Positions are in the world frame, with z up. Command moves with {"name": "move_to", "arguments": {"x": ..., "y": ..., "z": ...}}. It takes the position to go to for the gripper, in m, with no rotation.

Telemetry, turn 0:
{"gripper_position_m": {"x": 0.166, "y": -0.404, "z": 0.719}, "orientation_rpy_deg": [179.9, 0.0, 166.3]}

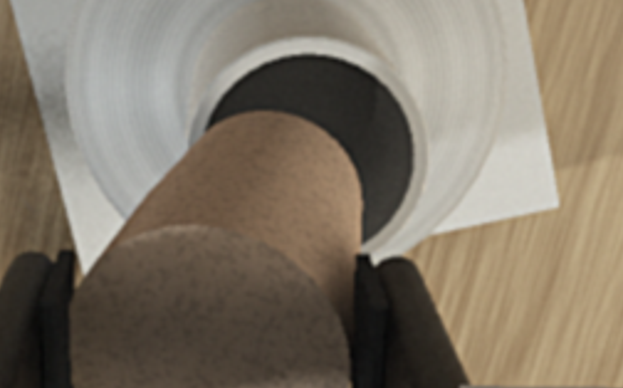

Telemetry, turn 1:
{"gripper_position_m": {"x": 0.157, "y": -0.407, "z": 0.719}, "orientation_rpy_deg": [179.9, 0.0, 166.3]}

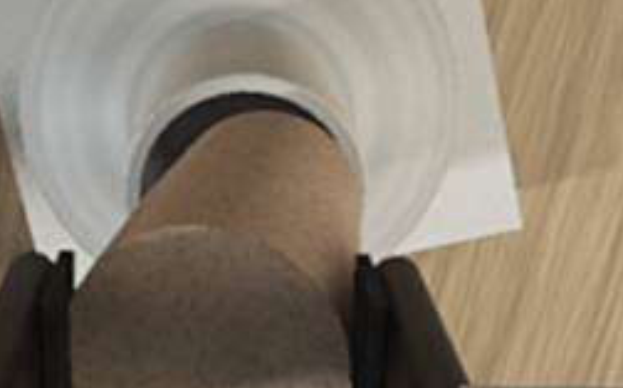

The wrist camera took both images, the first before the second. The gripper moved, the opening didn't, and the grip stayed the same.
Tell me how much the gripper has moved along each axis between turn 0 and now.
{"x": -0.009, "y": -0.003, "z": 0.000}
